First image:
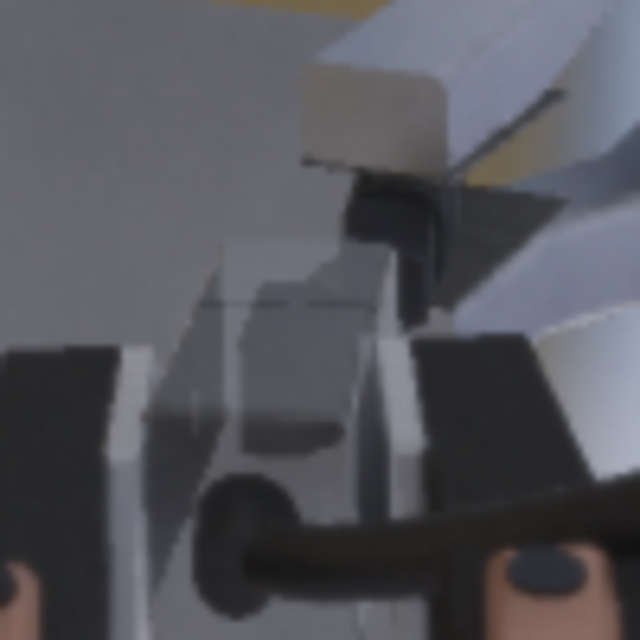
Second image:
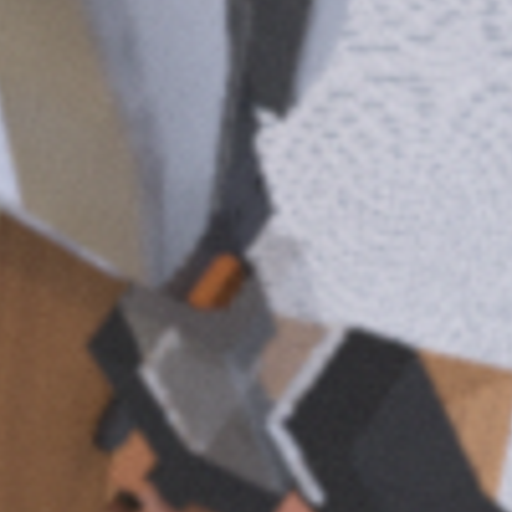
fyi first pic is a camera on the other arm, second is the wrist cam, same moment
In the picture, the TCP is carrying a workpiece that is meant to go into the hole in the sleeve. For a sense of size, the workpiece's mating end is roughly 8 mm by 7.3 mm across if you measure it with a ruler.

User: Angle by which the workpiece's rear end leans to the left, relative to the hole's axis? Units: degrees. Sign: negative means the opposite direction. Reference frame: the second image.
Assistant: 0.0

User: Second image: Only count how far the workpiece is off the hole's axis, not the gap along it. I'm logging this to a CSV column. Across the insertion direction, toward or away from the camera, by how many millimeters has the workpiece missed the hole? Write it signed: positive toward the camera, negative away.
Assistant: 3

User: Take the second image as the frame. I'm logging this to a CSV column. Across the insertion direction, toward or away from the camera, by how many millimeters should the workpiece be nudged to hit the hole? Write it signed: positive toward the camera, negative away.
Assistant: -3
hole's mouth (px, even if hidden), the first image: (310, 335)
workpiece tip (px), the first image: (383, 291)
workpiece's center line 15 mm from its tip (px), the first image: (398, 229)
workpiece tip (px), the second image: (230, 224)
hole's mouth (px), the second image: (211, 275)
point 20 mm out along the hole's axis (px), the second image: (164, 151)
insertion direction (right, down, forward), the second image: [0.28, 0.45, 0.85]
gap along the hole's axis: 11 mm
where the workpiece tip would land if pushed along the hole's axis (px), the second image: (252, 288)
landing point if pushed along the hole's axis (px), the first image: (370, 343)
